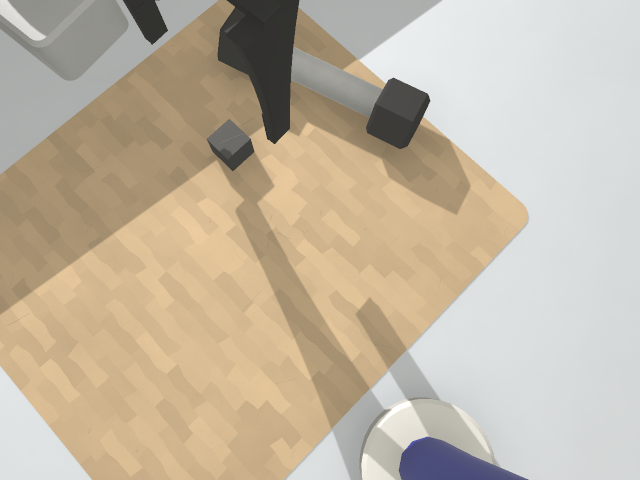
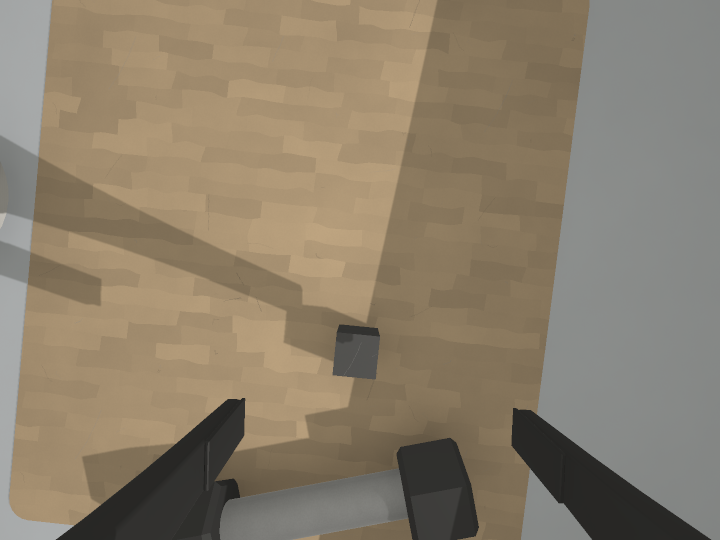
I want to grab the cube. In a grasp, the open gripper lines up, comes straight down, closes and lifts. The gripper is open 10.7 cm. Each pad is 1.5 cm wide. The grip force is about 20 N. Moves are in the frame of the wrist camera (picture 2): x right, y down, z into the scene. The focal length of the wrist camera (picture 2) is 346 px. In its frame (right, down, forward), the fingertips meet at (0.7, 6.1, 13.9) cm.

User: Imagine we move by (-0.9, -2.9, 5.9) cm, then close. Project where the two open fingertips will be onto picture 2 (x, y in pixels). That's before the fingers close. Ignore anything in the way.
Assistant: (264, 322) and (451, 329)

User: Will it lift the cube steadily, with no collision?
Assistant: Yes
